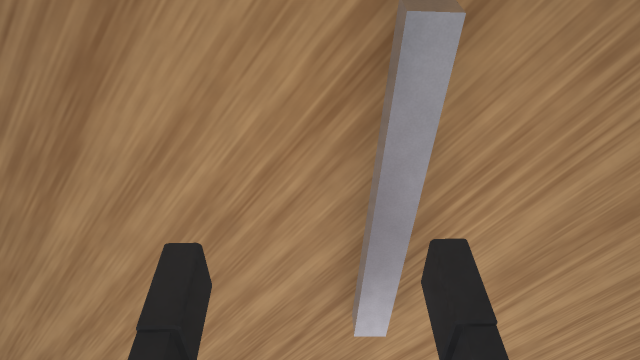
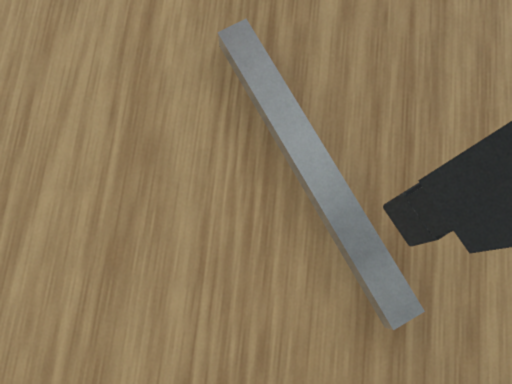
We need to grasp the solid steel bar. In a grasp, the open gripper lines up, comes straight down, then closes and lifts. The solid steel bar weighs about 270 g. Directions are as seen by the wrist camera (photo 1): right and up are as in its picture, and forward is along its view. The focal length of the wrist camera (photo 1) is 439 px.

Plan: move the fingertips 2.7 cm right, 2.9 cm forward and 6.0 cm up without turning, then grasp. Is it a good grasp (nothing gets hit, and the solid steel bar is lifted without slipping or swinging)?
Yes.

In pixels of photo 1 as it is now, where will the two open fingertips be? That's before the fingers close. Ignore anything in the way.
(323, 46) and (491, 45)

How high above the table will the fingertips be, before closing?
0.6 cm

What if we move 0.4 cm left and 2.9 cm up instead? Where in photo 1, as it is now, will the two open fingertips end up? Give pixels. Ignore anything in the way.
(191, 139) and (408, 136)
